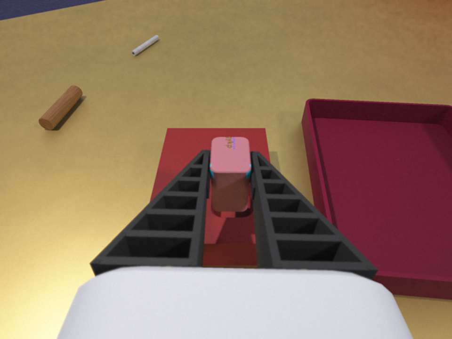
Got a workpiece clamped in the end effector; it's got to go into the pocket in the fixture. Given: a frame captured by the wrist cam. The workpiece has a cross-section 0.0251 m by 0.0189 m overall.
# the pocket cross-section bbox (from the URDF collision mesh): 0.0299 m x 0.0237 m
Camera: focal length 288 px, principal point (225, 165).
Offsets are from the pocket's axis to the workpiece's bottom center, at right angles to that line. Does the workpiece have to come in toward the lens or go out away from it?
out
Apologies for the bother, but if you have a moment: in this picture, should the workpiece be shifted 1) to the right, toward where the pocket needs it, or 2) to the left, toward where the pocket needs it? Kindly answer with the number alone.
1
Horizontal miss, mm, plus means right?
-1.4 mm
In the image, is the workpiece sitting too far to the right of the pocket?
No
